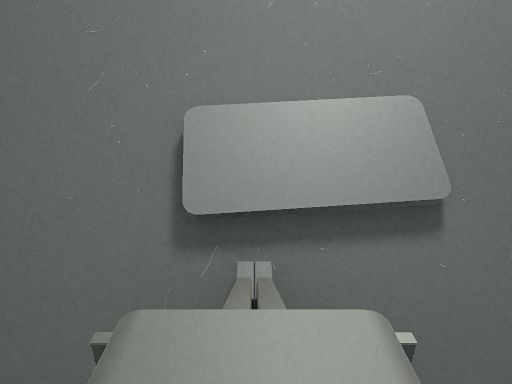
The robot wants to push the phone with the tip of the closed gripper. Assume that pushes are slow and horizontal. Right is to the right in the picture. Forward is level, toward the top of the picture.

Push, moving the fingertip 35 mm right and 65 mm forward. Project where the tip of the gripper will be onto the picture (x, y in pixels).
[307, 164]

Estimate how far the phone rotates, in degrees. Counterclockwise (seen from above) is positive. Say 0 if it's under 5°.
0

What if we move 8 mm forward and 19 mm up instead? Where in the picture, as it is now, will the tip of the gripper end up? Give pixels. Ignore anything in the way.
[254, 244]

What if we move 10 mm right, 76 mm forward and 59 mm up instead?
[275, 88]
